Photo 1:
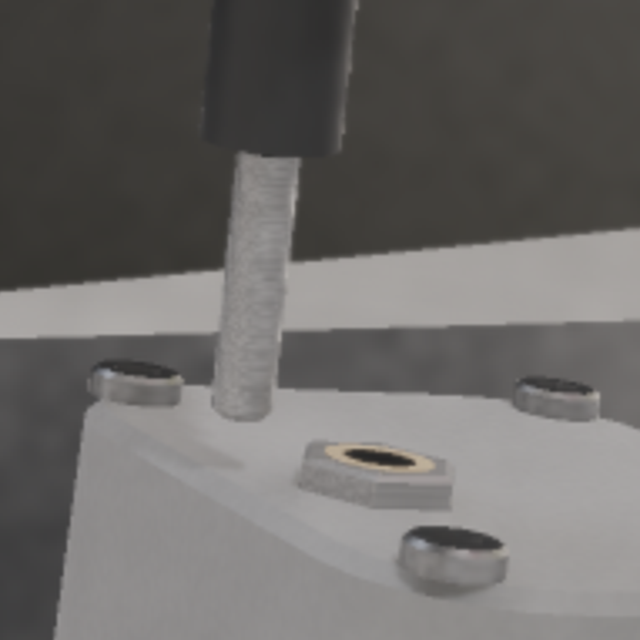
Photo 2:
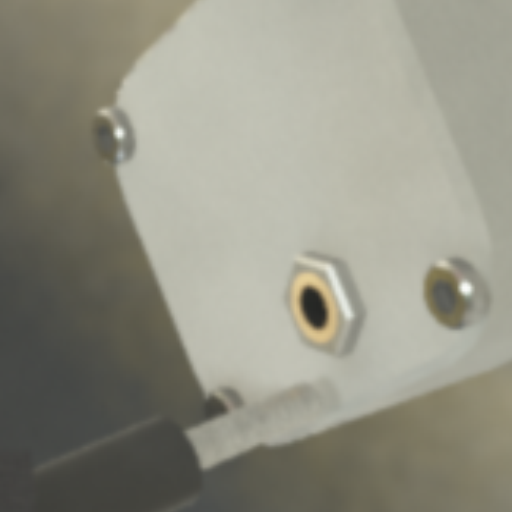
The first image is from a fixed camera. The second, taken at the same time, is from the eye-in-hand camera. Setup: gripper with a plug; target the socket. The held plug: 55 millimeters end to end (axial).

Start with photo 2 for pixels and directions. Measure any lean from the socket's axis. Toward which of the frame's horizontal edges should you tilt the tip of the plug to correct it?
Toward the bottom edge

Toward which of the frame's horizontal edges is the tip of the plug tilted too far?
Toward the top edge

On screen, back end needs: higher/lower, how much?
Higher, 4°

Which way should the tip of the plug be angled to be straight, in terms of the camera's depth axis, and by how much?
Toward the camera, 4°

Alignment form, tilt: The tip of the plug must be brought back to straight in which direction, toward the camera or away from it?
The tip must be brought back 4° toward the camera.

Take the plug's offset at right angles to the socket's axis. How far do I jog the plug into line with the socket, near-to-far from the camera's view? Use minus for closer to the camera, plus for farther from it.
-3.2 mm

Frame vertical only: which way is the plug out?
Toward the bottom
